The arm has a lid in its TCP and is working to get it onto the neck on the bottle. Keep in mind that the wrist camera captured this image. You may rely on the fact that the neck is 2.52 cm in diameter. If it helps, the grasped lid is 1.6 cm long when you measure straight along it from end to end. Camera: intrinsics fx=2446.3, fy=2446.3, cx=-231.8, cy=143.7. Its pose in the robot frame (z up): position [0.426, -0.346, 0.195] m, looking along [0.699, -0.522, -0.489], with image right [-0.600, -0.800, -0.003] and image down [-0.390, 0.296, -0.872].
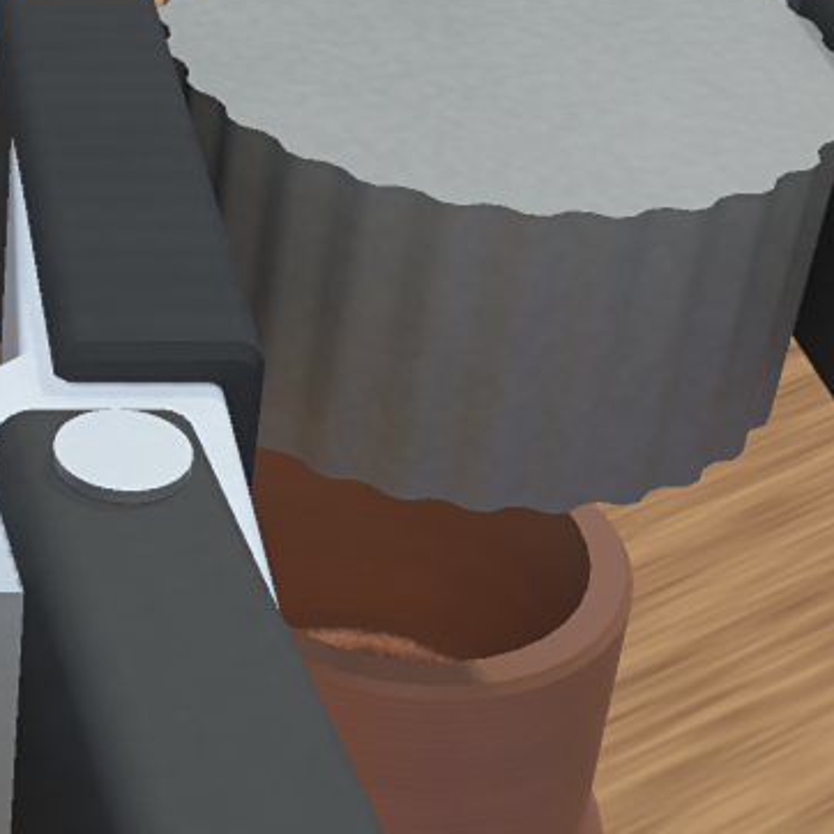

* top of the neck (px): (393, 534)
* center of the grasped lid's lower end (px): (446, 313)
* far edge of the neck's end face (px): (413, 411)
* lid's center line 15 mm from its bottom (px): (494, 48)
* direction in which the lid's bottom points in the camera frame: [-0.01, 0.86, 0.51]
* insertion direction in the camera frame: [0.00, 0.87, 0.49]
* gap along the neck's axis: 16.9 mm
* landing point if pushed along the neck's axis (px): (404, 578)

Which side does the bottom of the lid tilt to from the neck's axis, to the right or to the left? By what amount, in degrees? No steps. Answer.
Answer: left, 1°

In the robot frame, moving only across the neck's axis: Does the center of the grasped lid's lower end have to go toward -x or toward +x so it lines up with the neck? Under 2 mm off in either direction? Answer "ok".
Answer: +x

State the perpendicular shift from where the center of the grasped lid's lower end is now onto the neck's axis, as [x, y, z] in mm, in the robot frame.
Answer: [2.8, -2.4, 0.0]

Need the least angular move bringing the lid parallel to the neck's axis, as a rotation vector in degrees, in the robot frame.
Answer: [0, 1, 0]

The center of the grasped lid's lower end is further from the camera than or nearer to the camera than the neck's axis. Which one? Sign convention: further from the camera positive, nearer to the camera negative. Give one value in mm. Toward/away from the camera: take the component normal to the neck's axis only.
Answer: -3.6

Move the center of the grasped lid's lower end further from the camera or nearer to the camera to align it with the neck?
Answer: further

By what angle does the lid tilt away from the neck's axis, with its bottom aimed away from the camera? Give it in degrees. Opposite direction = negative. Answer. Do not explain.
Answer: 1

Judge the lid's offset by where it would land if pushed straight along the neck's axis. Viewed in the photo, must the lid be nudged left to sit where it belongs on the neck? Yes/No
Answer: Yes

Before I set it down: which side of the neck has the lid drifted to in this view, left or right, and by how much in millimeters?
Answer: Right, 0.9 millimeters
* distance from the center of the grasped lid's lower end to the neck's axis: 3.7 mm
